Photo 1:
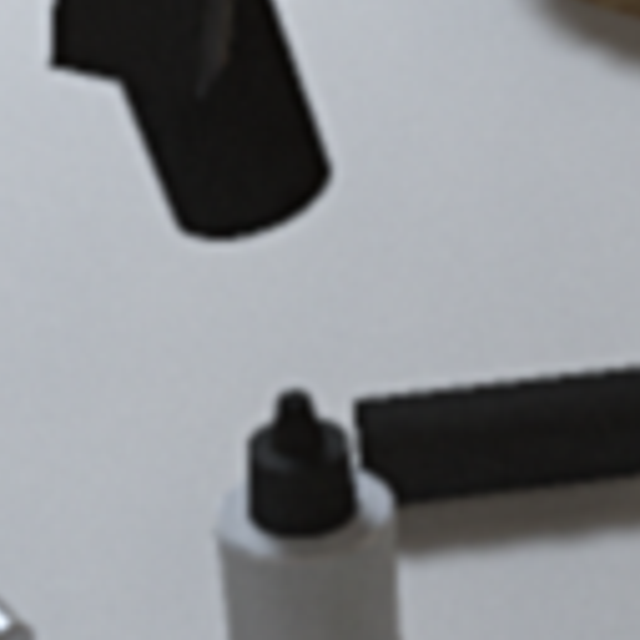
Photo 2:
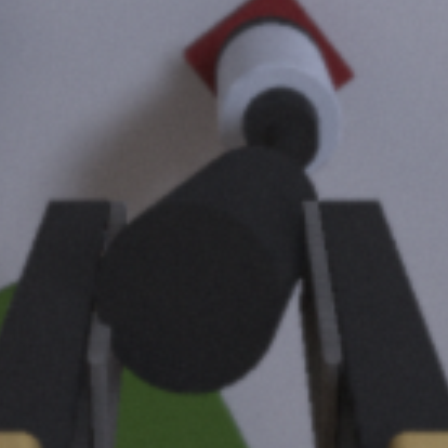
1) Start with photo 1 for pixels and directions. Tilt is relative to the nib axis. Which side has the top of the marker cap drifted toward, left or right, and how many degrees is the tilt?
Left, 13.2°
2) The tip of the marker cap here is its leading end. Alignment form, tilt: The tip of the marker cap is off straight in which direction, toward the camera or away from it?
The tip is off straight by 5.4° away from the camera.
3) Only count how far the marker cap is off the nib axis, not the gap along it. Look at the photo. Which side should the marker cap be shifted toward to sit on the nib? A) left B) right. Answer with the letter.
B
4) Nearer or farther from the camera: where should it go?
farther
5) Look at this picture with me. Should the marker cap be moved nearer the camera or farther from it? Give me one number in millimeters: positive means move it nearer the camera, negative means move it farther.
-4.9 mm
